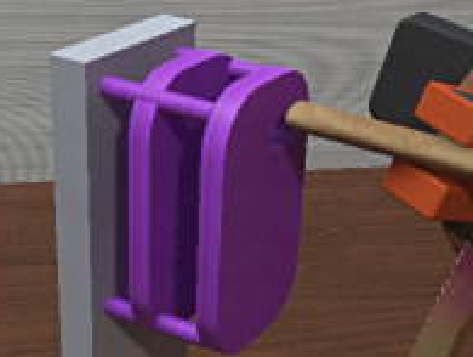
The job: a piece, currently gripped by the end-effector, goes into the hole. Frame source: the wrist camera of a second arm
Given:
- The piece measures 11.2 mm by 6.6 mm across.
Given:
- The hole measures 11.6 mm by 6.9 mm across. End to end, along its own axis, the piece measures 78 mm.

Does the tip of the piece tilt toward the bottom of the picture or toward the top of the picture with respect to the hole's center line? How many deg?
up, 1 degree
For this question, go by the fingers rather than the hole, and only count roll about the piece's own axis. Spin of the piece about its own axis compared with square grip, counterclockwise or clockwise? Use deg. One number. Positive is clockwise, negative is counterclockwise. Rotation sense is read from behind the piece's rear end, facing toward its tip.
-8
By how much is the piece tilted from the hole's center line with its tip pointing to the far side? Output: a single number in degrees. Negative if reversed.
-1
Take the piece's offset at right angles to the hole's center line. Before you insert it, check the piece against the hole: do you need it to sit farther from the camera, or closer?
Farther
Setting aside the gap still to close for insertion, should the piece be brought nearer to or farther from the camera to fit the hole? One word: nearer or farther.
farther
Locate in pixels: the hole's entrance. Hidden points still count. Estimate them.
(281, 132)
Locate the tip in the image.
(295, 115)
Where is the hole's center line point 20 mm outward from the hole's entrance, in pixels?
(358, 152)
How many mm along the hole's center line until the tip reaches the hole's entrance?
3.9 mm
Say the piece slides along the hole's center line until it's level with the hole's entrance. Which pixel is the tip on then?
(280, 111)
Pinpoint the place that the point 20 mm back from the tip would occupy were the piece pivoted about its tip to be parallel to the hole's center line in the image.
(374, 134)
